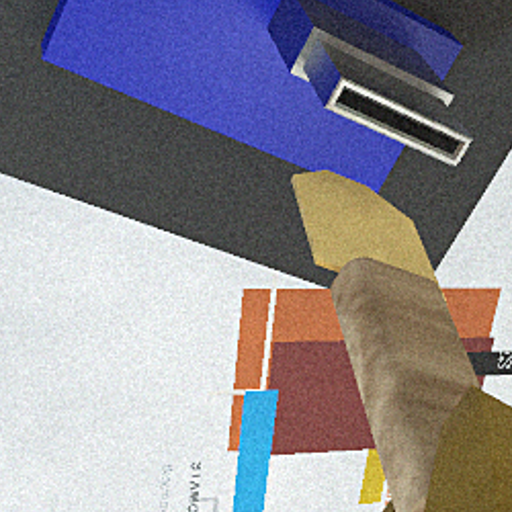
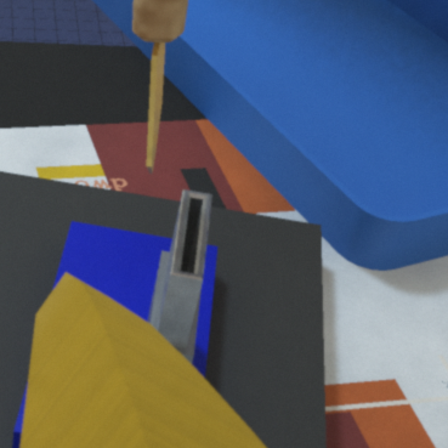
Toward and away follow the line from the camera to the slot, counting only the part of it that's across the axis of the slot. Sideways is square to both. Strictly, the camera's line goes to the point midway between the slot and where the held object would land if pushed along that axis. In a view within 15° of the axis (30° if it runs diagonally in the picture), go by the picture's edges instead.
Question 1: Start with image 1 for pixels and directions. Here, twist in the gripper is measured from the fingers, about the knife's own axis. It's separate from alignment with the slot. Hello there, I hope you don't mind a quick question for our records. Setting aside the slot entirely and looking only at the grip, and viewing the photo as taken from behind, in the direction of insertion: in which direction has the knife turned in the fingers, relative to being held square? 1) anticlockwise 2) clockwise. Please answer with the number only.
1

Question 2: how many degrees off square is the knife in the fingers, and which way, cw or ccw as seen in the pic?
2° ccw

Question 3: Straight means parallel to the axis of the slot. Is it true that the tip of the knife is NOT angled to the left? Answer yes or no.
yes

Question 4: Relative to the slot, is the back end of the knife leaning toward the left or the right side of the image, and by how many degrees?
Toward the left side, 5 degrees

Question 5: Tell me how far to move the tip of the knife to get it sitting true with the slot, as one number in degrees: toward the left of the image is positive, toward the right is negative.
5°

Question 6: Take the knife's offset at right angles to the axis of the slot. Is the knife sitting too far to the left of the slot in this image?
Yes

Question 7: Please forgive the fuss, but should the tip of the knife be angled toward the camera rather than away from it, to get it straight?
No

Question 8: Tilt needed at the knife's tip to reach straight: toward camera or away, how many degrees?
Away, 4°

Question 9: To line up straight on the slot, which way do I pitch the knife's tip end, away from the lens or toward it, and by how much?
Away from the lens, 4°
